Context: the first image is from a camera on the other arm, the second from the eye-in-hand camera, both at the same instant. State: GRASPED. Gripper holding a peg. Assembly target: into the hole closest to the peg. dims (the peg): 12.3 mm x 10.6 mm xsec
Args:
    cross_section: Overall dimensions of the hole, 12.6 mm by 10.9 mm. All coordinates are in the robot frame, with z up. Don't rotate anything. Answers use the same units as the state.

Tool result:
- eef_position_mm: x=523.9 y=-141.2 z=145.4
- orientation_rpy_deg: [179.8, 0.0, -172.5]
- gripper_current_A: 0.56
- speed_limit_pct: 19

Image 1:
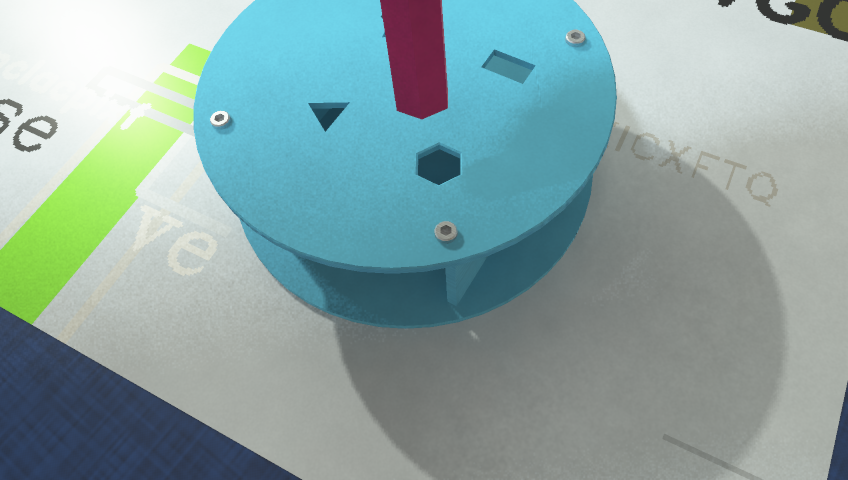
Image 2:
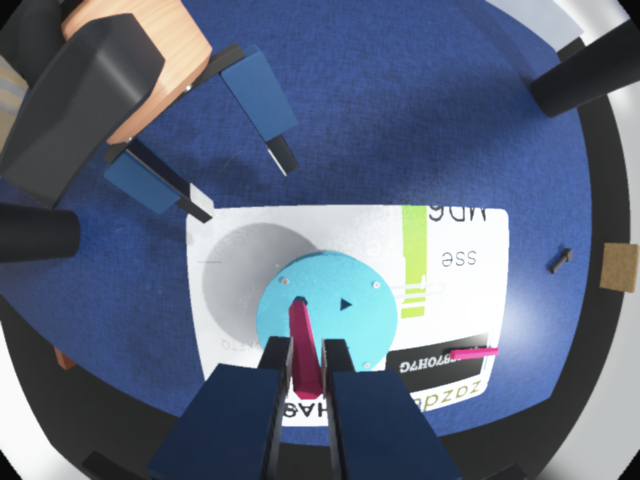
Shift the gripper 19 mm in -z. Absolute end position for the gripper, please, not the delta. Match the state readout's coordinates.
x=523.9 y=-141.2 z=126.4
